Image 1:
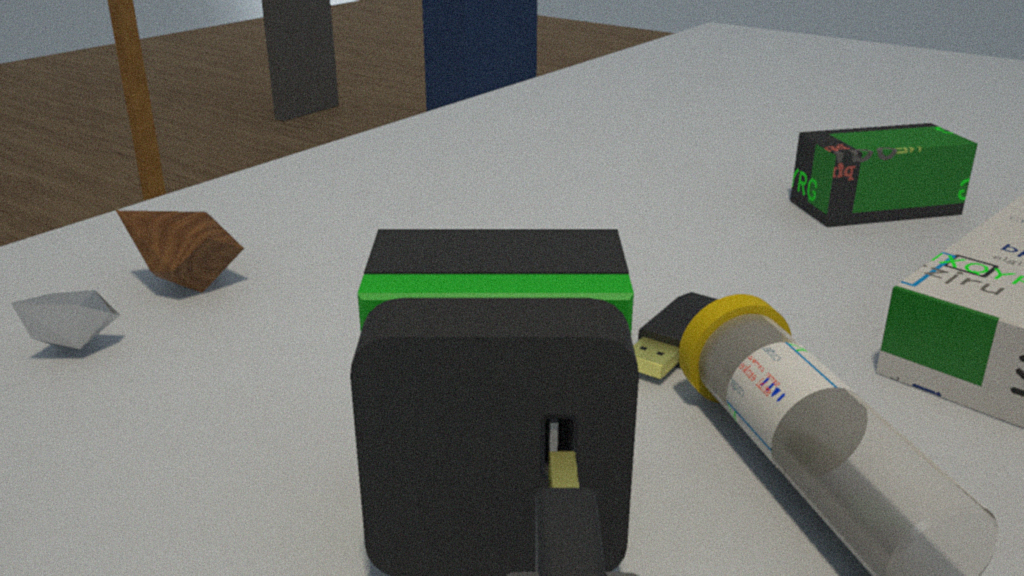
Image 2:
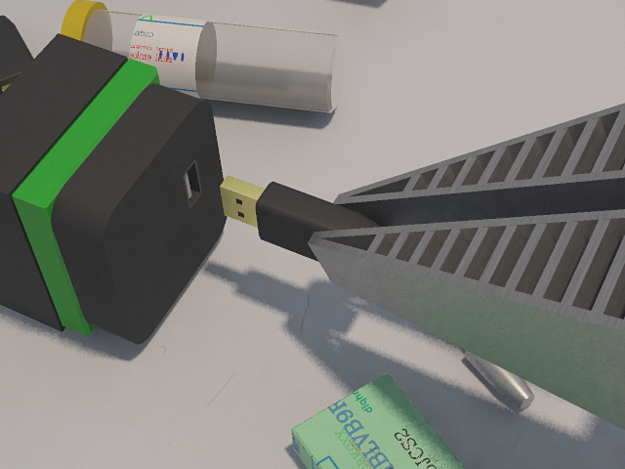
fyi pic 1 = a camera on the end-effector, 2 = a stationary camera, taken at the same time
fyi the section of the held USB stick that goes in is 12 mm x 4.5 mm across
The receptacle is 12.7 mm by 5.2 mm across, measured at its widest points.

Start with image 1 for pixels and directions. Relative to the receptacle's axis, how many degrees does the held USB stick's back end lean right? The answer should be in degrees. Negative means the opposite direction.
0
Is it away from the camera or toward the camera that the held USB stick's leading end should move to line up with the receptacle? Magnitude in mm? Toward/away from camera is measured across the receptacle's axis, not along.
Away, 0.7 mm
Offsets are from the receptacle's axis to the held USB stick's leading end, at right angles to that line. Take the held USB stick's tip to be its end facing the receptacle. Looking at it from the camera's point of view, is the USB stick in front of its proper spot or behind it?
front
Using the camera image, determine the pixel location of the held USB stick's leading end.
[561, 478]
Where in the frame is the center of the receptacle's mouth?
[558, 447]
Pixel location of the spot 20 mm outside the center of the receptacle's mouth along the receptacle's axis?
[564, 518]
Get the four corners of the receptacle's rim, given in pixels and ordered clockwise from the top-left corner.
[545, 418], [573, 418], [571, 475], [544, 475]
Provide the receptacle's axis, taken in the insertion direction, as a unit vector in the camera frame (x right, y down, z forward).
[0.00, -0.44, 0.90]
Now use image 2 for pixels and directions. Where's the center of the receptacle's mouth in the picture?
[192, 184]
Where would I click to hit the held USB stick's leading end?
[225, 195]
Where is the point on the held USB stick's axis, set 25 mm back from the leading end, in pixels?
[309, 226]
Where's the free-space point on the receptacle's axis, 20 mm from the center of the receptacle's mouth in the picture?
[257, 208]
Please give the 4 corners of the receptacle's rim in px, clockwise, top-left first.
[194, 161], [200, 192], [190, 206], [184, 175]
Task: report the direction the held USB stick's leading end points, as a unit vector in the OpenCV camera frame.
[-0.89, -0.34, 0.32]
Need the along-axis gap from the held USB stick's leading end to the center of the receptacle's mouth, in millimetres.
10.4 mm
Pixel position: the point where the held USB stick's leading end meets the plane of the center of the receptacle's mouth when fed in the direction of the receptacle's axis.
[192, 182]
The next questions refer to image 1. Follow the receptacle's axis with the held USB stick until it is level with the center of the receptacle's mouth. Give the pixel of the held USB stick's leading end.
[558, 443]
